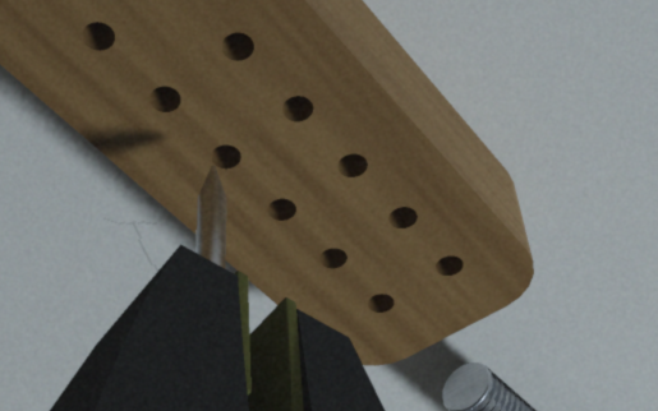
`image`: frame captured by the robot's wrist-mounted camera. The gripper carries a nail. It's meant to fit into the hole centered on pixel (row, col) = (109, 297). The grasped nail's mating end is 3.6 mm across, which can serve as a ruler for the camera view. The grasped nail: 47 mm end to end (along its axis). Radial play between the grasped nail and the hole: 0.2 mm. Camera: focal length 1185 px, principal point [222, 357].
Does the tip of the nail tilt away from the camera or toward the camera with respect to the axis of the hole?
toward
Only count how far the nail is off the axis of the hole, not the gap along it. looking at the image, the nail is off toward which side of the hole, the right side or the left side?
the left side
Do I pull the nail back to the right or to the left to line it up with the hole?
right
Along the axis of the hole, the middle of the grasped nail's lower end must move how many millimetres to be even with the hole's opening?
6.5 mm
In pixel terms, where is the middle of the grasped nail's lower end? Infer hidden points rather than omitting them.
[213, 166]
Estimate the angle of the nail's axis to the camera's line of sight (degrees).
46.3 deg
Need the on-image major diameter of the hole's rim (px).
31 px
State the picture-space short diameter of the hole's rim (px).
26 px
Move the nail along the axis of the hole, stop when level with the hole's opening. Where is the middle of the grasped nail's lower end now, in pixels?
[213, 134]
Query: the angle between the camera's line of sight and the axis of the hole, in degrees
36.1 deg
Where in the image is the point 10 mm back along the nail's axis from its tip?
[211, 228]
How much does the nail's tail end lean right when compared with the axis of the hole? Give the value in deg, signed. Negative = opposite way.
-0.8
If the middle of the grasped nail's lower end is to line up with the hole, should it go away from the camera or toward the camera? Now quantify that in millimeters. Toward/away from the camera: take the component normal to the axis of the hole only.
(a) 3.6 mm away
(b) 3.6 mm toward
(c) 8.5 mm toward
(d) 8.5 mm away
b
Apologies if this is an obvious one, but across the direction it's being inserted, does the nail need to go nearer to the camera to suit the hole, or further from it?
nearer
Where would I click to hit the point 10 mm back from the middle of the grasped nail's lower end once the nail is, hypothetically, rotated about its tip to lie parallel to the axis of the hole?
[212, 220]
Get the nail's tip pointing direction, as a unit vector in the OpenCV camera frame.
[0.02, -0.82, 0.57]
